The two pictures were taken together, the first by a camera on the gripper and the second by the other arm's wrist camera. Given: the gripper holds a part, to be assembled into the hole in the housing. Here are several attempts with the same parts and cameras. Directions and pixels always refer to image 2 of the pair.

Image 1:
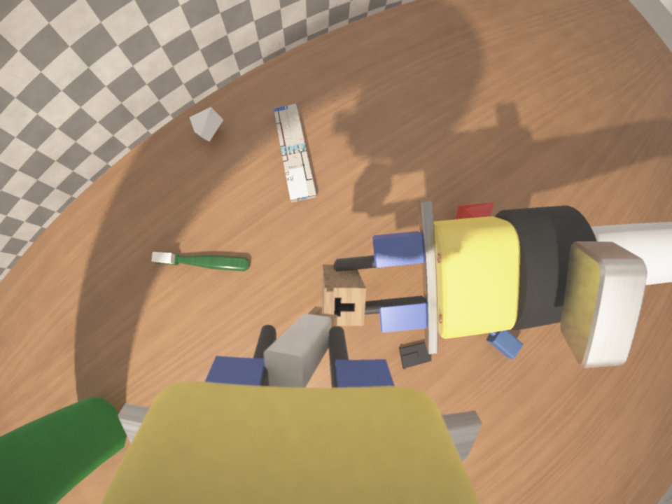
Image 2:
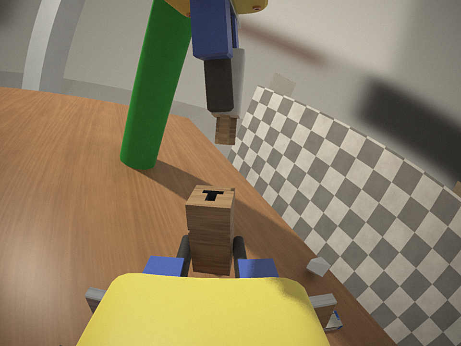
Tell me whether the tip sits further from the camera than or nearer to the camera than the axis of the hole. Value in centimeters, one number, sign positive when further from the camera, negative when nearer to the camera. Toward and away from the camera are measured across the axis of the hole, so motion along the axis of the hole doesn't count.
0.91
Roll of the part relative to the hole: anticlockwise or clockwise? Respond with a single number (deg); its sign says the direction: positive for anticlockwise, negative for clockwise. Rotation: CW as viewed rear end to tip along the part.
0
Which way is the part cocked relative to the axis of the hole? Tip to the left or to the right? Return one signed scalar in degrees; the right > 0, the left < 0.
-5
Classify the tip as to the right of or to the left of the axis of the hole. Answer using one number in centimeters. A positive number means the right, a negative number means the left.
0.60
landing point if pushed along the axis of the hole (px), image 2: [223, 186]

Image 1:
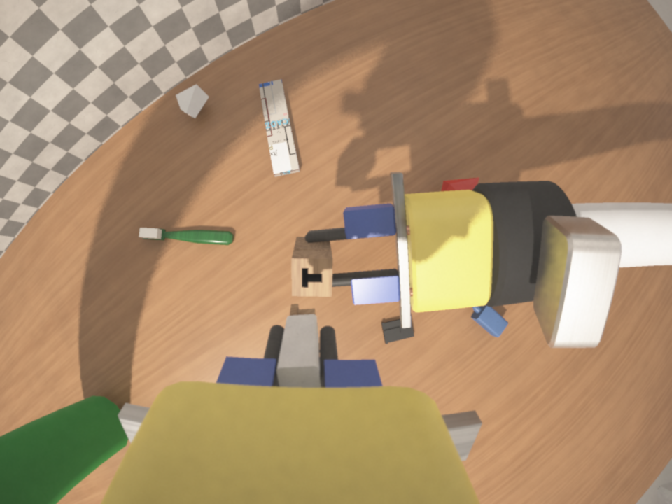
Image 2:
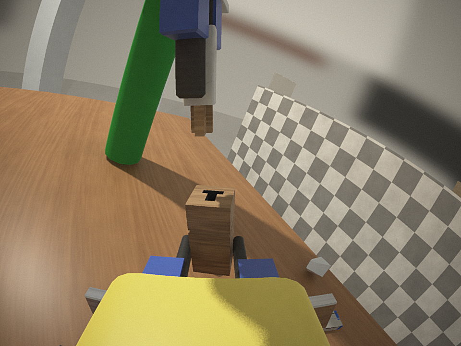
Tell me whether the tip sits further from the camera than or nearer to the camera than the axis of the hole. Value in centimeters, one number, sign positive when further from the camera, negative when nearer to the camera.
0.41
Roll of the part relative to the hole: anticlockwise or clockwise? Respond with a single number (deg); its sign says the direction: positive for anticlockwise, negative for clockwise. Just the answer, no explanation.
5
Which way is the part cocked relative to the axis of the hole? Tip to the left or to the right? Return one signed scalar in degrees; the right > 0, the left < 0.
0
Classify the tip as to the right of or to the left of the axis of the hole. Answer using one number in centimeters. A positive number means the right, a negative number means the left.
-0.40
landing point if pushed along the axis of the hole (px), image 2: [203, 191]

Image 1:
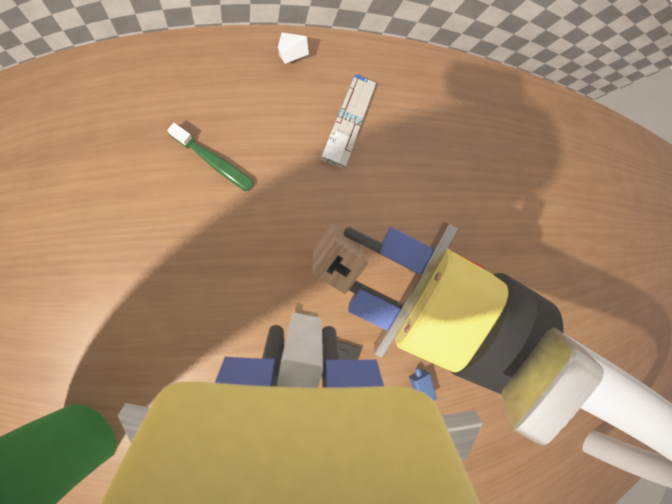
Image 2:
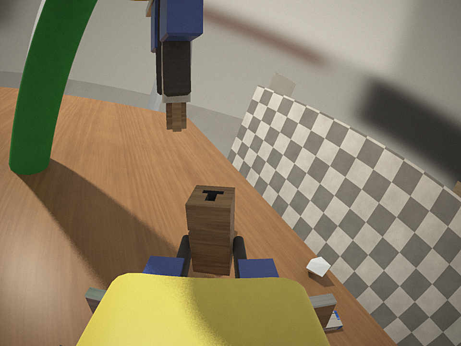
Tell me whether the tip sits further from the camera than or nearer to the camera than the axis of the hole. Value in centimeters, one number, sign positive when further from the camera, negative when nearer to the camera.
1.23
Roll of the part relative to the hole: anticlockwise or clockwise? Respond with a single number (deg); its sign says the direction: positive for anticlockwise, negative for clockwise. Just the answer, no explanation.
22
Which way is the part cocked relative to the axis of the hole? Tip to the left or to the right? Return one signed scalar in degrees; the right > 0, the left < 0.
-1
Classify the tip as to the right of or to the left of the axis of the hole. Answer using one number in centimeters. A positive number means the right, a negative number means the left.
-1.50
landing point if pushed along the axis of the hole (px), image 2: [180, 186]

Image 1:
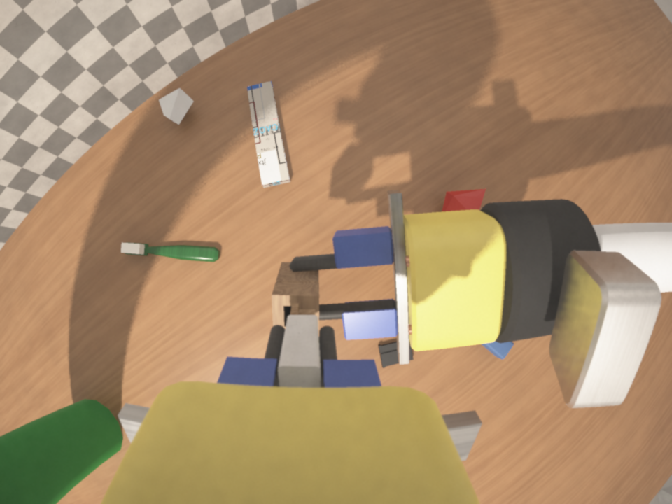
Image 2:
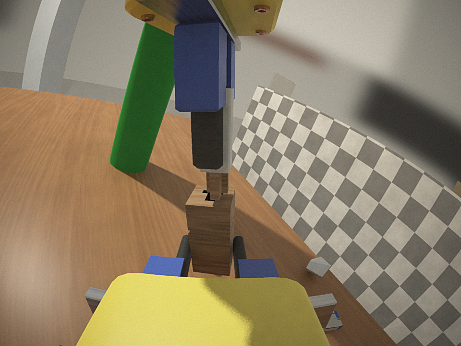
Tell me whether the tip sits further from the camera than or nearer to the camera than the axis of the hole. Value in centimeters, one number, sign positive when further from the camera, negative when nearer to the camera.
-0.42
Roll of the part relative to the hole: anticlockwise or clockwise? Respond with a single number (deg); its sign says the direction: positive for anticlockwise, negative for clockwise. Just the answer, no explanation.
1
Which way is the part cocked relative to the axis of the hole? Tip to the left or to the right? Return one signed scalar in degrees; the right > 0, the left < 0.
0
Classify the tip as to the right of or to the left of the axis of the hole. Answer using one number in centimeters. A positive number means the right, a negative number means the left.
0.22
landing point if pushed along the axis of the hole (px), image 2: [216, 199]

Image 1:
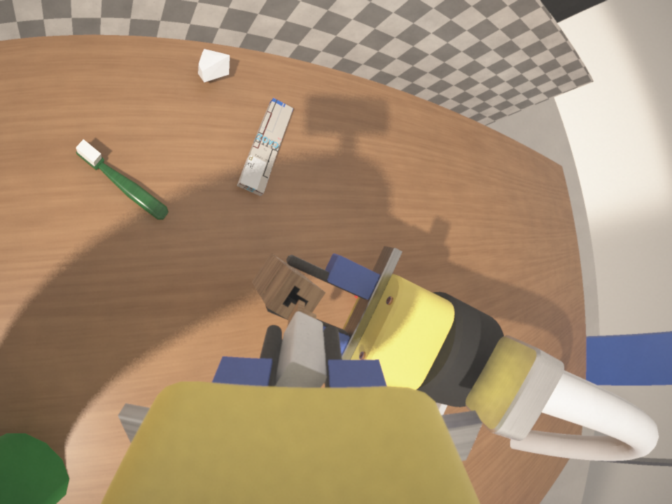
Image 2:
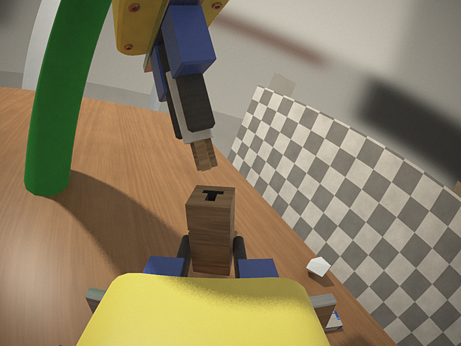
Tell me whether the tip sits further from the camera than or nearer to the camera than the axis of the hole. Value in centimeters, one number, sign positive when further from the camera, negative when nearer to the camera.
0.05
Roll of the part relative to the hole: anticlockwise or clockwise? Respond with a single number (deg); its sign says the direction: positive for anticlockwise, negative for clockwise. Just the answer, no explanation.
9
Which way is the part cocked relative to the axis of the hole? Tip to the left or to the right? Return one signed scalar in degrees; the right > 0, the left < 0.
13
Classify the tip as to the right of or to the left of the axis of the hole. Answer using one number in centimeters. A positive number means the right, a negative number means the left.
-0.18
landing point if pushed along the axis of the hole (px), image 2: [208, 195]

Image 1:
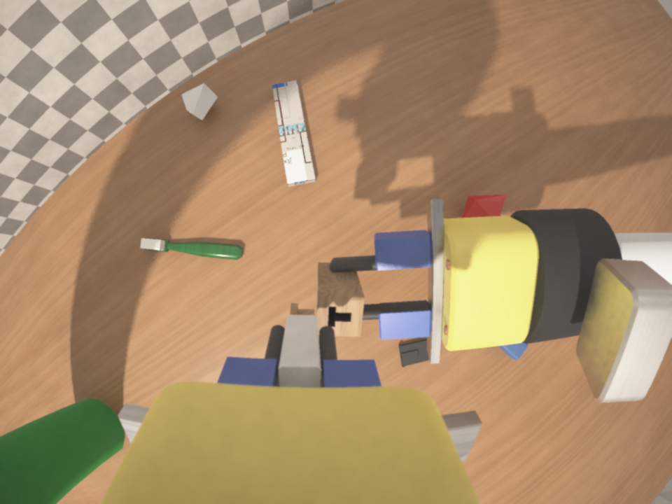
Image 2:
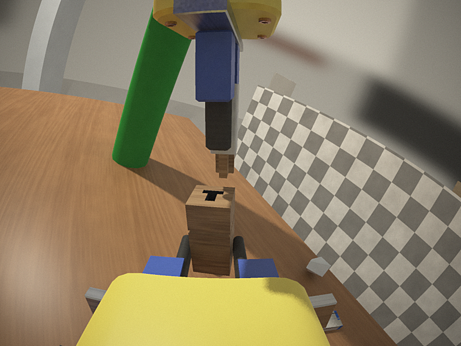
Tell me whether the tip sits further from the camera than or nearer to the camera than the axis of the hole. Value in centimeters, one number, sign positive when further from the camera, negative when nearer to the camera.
1.52
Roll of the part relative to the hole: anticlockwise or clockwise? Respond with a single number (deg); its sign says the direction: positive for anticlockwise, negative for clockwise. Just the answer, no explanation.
1
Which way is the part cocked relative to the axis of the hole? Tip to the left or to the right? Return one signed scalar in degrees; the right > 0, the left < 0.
0
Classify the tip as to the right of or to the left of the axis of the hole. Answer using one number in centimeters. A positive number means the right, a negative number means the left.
0.64
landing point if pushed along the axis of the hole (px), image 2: [224, 181]
